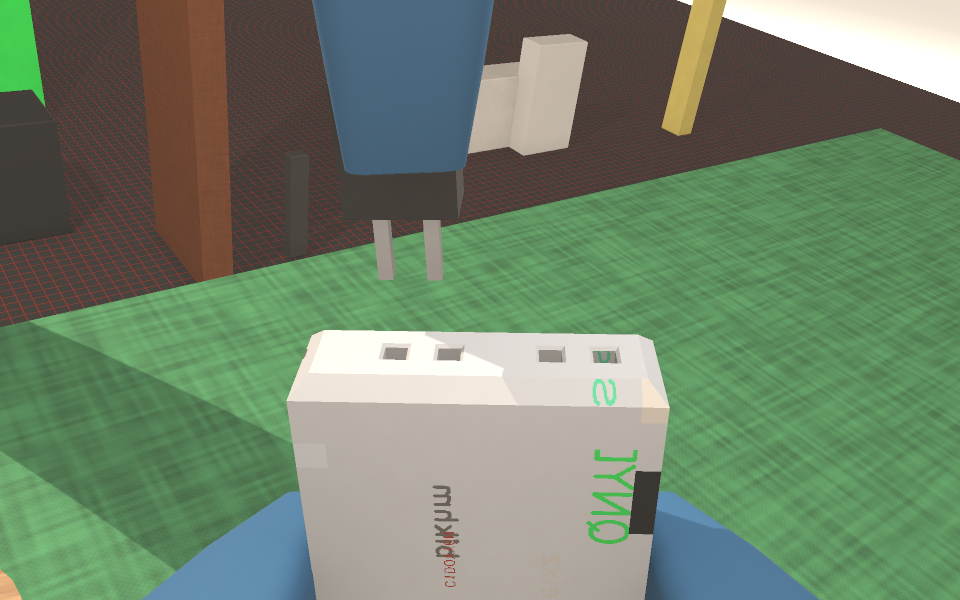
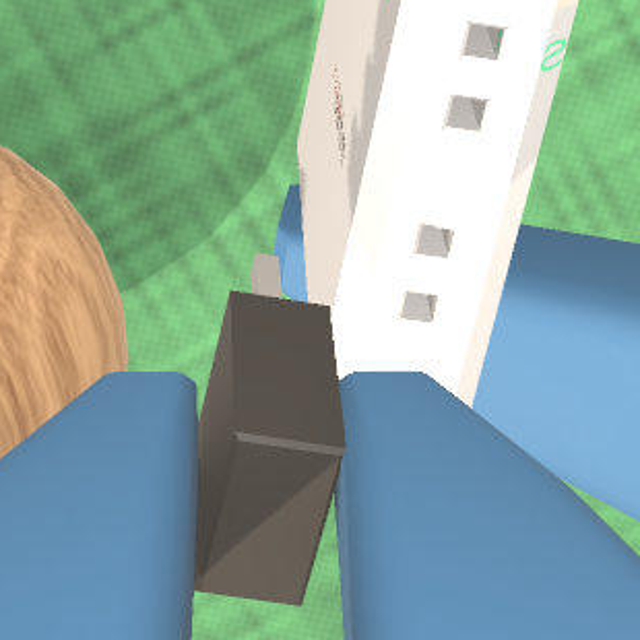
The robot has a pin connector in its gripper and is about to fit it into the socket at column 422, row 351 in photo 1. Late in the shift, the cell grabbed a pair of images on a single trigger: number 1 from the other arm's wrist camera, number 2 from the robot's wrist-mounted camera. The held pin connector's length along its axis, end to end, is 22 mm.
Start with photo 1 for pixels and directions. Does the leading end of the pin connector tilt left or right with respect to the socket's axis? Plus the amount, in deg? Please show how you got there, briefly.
Leading end at [411, 276]
10 mm back along its center line: [403, 188]
If it were straight, that would be at [406, 187]
The difference has a component of 2.9 px left
At about 10.21 px/mm, that's 2.9 / 10.21 = 0.3 mm
Its rear end leans asin(0.3 / 10) = 2° that way, so its leading end points right
Answer: 2° right
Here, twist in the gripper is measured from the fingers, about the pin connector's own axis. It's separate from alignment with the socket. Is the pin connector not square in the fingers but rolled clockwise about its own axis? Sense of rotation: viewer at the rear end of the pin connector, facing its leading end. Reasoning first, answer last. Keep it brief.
Across its leading end, its midline runs from [380, 276] to [442, 276]
Square in the fingers, that would run from [379, 279] to [442, 273]
So it's rolled about 12° clockwise
Answer: yes
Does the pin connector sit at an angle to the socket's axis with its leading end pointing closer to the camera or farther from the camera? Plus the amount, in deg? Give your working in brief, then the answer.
Leading end at [411, 276]
10 mm back along its center line: [403, 188]
If it were straight, that would be at [406, 187]
The difference has a component of 0.8 px closer to the camera
At about 3.95 px/mm, that's 0.8 / 3.95 = 0.2 mm
Its rear end leans asin(0.2 / 10) = 1° that way, so its leading end points farther from the camera
Answer: 1° farther
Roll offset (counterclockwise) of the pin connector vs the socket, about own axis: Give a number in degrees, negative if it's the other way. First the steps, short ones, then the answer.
Across its leading end, its midline runs from [380, 276] to [442, 276]
Matched to the socket, that would run from [380, 276] to [443, 276]
So it's rolled about 2° clockwise
Answer: -2
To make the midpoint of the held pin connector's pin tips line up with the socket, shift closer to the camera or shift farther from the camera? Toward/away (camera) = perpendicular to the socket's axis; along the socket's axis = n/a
closer
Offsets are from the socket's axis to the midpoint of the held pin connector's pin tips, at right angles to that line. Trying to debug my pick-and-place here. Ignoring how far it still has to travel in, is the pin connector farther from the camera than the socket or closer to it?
Farther
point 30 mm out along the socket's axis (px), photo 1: [406, 24]
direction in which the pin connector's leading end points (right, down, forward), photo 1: [0.03, 0.85, 0.52]
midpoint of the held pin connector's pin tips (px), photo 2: [256, 296]
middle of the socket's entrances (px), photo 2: [427, 277]
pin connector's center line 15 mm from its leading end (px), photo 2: [264, 445]
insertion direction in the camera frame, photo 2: [0.00, -0.40, 0.92]
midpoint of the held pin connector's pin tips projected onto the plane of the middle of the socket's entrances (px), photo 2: [256, 280]
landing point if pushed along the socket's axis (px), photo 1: [412, 292]
